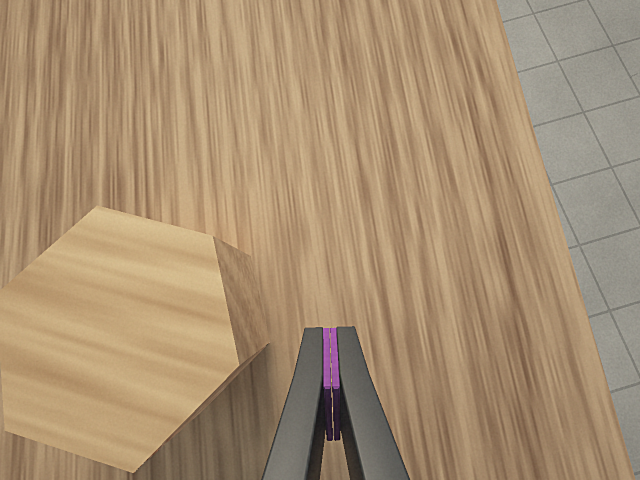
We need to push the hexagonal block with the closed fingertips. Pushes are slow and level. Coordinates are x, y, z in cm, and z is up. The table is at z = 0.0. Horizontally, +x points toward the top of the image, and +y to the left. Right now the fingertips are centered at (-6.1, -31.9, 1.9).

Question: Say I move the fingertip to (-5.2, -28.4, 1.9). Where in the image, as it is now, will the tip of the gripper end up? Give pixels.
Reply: (219, 322)

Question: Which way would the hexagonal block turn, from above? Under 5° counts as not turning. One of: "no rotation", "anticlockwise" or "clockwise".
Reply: no rotation
